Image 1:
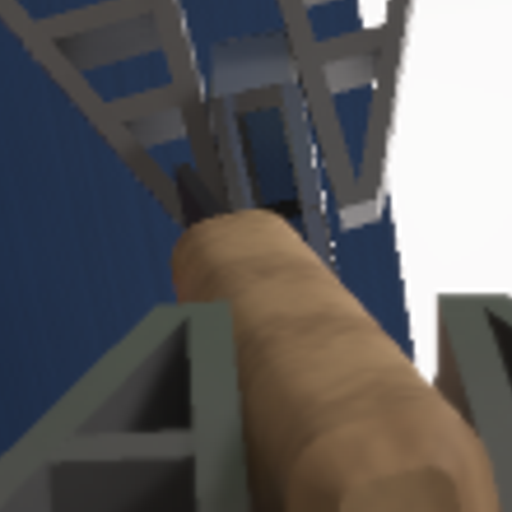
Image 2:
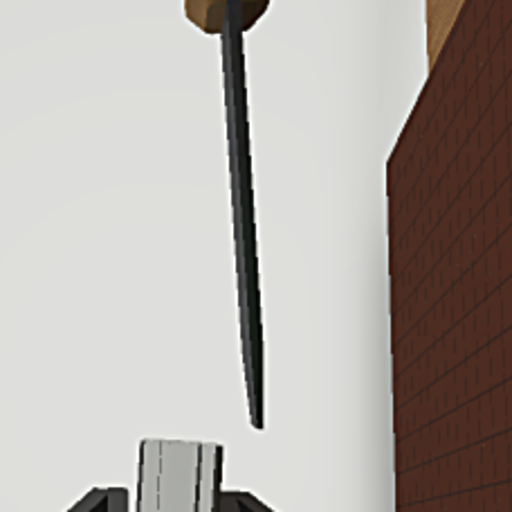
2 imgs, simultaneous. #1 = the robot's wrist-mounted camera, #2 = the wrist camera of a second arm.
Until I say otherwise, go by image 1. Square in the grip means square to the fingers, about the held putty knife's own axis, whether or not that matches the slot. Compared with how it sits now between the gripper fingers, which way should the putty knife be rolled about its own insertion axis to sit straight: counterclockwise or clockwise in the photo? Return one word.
clockwise

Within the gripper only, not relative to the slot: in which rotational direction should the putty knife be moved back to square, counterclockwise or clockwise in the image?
Clockwise

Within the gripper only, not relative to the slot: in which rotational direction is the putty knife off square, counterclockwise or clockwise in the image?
Counterclockwise

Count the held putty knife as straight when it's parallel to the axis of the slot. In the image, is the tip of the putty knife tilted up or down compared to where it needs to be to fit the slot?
down

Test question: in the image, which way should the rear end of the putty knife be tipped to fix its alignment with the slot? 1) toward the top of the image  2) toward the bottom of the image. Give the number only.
2

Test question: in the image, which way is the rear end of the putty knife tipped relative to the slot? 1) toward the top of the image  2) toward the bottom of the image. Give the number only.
1

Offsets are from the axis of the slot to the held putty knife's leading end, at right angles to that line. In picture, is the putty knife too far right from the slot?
No

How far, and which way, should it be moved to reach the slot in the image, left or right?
8 mm right

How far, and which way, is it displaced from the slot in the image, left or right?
8 mm left

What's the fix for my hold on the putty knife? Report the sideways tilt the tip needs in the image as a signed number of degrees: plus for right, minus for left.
6°

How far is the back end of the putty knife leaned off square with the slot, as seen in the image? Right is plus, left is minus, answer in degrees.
6°

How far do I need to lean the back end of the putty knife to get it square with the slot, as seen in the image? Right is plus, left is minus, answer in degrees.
-6°

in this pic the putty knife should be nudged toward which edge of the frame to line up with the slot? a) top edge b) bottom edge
a

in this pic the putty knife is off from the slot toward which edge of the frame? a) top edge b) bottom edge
b

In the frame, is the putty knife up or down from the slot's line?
It's down from the line in the frame.
